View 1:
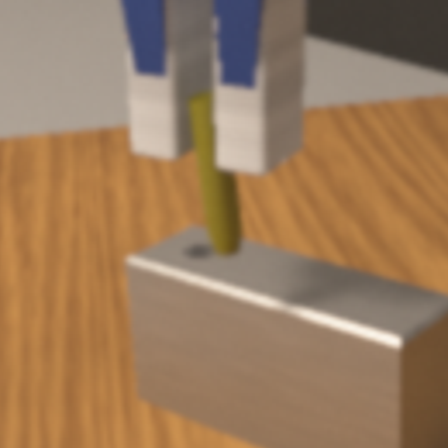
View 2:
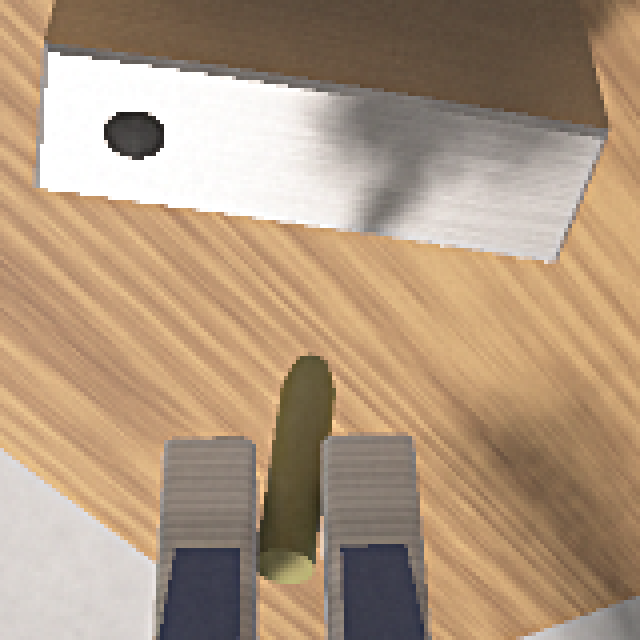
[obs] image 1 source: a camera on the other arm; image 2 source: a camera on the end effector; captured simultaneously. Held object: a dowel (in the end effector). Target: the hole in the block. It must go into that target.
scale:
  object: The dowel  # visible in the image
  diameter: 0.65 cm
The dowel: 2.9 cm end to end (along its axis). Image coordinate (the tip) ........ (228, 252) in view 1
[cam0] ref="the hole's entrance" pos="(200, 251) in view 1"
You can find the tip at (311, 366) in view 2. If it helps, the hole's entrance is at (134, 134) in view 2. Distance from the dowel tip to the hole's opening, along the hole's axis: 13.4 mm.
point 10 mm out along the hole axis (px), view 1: (198, 206)
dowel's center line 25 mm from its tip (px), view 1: (209, 118)
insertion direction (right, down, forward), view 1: [0.09, 0.91, 0.41]
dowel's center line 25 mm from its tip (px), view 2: (288, 537)
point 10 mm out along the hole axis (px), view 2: (125, 190)
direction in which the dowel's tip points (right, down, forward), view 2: [0.14, -0.73, 0.66]
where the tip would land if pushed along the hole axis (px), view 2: (312, 288)
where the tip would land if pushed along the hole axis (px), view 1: (231, 319)
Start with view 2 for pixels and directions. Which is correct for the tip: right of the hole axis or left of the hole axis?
right
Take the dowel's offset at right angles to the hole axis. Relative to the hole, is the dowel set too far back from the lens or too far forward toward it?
Too far back from the lens, 22 mm.
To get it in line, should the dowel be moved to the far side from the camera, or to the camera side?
To the camera side, 22 mm.
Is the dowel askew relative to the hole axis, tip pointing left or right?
right
